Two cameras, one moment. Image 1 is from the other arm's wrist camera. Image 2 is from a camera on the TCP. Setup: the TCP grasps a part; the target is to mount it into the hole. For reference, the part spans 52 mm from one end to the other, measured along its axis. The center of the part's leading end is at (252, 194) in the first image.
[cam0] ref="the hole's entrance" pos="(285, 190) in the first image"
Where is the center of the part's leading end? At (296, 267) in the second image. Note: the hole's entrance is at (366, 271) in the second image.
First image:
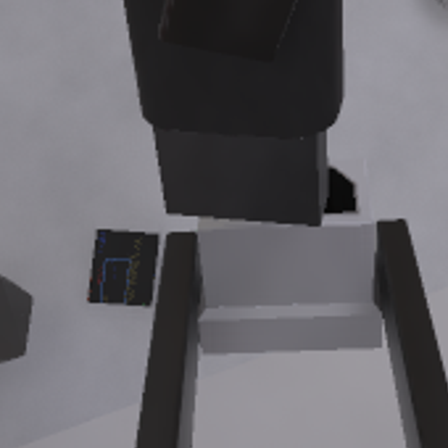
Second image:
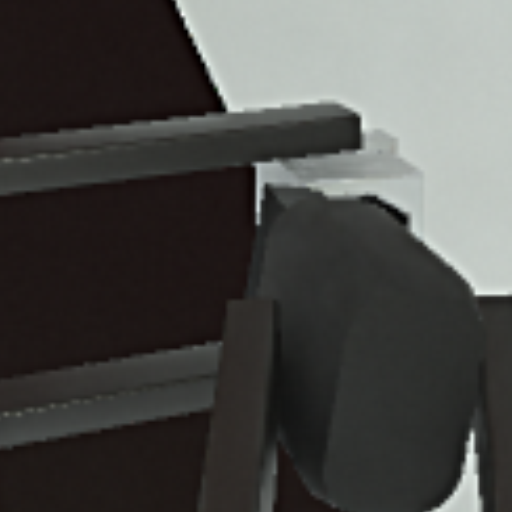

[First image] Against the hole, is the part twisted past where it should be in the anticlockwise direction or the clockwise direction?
clockwise
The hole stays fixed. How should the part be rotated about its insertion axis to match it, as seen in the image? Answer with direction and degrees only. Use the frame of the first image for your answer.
counterclockwise 11 degrees
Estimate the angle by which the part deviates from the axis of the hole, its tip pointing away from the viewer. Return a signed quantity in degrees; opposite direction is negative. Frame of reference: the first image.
1
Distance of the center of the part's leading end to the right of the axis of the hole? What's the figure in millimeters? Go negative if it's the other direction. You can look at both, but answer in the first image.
-5.4
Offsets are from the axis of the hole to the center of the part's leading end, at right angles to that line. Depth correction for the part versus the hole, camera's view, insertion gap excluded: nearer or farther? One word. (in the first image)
farther
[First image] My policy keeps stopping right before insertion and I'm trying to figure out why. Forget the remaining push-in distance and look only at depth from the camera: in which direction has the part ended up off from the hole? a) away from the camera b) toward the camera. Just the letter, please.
b
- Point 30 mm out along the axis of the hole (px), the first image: (276, 31)
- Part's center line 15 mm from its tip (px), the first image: (244, 110)
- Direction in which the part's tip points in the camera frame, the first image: [0.03, 0.85, 0.53]
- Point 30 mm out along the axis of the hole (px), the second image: (433, 336)
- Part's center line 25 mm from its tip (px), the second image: (340, 324)
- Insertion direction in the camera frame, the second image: [-0.33, -0.15, 0.93]
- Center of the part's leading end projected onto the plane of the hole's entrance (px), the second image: (281, 250)
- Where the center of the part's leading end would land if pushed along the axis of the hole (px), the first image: (255, 241)
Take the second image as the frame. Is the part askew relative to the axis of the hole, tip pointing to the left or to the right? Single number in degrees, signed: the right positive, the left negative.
1
